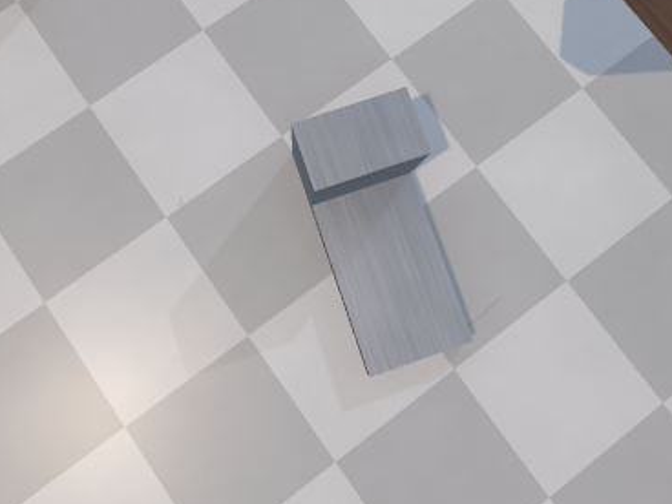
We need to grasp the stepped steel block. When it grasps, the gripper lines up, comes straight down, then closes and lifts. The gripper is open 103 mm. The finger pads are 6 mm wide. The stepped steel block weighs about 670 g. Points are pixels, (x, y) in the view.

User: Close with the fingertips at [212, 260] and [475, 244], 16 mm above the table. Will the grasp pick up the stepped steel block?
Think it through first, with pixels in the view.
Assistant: Way in: clear.
Between the pads: nothing. They close 6 mm short of it.
Answer: No
